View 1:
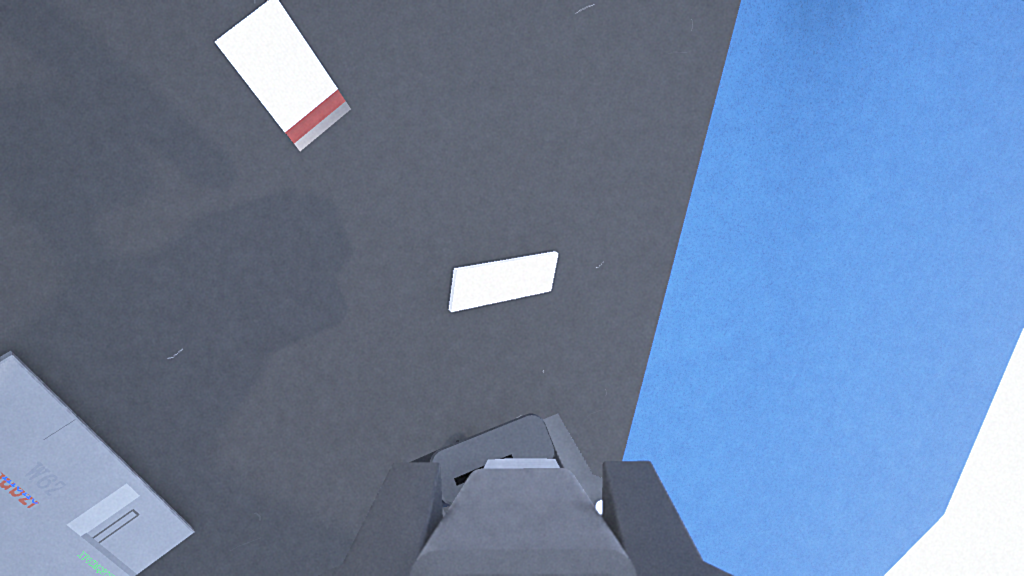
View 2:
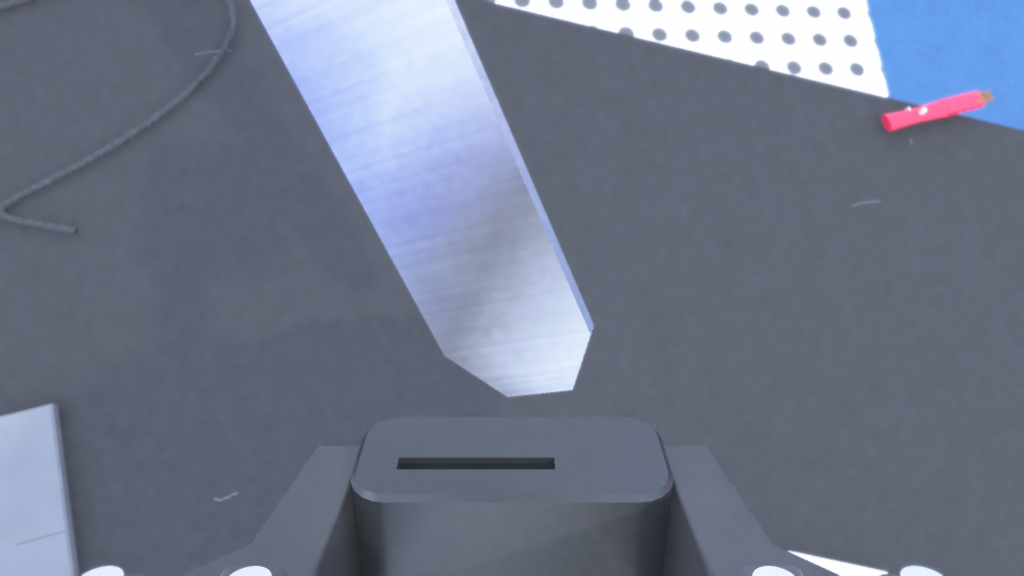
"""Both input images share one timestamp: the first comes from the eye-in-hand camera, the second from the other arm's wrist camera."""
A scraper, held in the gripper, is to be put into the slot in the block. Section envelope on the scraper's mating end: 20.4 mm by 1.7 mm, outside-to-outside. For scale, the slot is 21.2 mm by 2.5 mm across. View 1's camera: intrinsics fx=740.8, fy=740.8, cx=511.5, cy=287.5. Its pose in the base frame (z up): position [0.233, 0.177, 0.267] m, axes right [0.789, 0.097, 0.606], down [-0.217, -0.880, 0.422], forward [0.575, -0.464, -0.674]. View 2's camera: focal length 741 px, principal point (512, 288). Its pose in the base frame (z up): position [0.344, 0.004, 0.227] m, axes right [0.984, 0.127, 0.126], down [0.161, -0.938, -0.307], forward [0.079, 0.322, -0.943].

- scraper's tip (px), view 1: (521, 459)
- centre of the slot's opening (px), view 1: (484, 469)
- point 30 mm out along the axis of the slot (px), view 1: (516, 460)
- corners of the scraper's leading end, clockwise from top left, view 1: (506, 458), (536, 458), (536, 461), (506, 461)
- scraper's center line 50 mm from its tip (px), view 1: (521, 477)
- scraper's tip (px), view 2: (540, 391)
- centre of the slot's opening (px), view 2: (476, 463)
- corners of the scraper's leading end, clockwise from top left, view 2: (509, 392), (574, 385), (572, 389), (507, 396)
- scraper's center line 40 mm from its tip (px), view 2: (396, 98)
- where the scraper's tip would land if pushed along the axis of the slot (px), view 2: (538, 469)
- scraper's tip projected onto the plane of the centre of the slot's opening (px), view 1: (508, 463)
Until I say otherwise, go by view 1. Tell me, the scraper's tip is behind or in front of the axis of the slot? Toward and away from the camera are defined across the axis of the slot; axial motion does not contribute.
behind
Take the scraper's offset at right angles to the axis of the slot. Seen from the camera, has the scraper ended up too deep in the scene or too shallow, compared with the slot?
Too deep
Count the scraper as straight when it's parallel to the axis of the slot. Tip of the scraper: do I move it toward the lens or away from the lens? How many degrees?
Toward the lens, 22°
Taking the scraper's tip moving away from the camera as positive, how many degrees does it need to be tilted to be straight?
-22°
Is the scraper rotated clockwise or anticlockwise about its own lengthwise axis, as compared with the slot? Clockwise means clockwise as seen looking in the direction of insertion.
clockwise
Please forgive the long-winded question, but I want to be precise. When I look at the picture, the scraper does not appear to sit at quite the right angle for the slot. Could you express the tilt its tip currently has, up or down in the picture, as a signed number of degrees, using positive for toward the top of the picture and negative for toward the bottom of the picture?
+5°
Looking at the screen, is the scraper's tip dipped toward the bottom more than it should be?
No
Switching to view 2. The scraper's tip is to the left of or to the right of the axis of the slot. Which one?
right
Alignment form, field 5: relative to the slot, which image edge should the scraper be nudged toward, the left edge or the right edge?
Left edge
